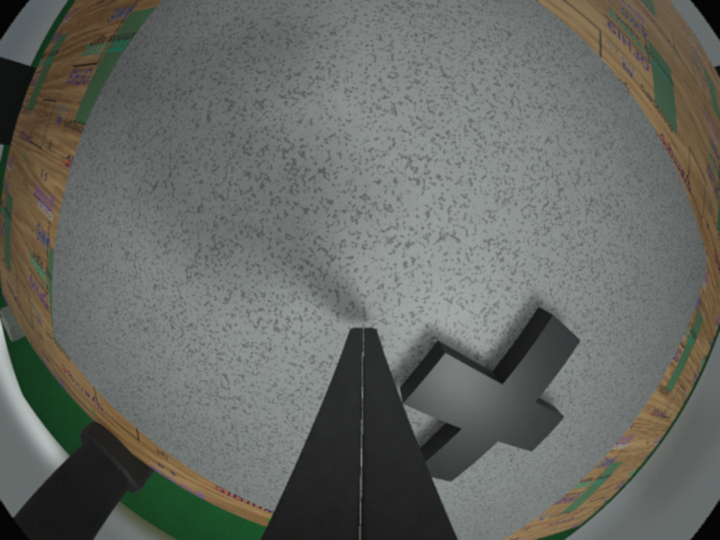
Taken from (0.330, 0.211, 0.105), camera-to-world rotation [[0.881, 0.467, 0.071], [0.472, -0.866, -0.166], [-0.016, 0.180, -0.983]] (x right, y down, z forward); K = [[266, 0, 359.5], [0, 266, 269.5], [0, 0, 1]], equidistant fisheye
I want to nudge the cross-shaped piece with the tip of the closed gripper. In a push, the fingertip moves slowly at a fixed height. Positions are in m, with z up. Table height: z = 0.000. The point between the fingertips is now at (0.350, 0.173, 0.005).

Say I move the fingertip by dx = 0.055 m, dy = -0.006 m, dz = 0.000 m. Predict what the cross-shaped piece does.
It slides along with almost no turn.
